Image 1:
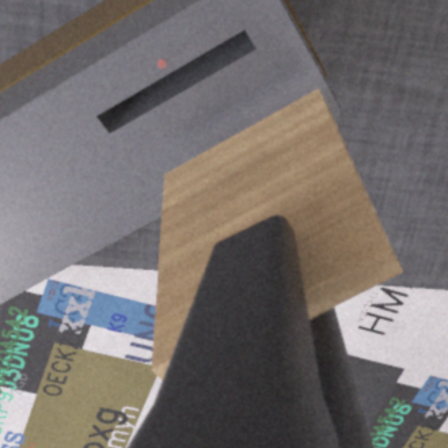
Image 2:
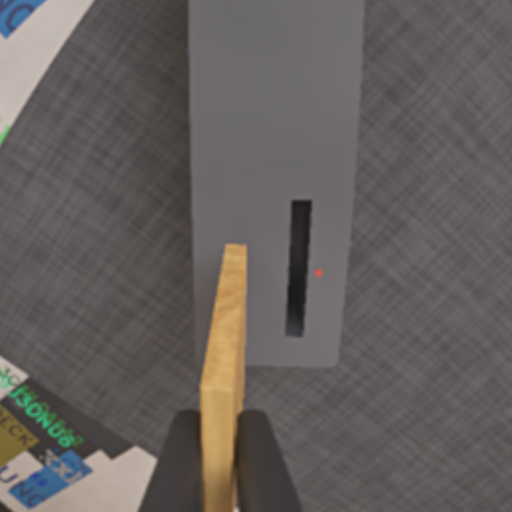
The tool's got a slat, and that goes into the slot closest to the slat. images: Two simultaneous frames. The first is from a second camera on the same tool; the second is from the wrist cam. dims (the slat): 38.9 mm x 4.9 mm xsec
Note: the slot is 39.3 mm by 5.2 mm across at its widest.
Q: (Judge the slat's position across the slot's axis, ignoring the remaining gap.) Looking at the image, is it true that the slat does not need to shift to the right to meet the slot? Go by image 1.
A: Yes

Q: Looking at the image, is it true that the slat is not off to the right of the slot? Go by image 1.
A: No

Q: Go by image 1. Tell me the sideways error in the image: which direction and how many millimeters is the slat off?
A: Right, 14.7 mm

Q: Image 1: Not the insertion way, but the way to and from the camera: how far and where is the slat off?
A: 10.0 mm too far from the camera

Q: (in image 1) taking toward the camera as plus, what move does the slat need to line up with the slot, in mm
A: +10.0 mm

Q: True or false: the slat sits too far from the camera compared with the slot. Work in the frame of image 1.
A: True
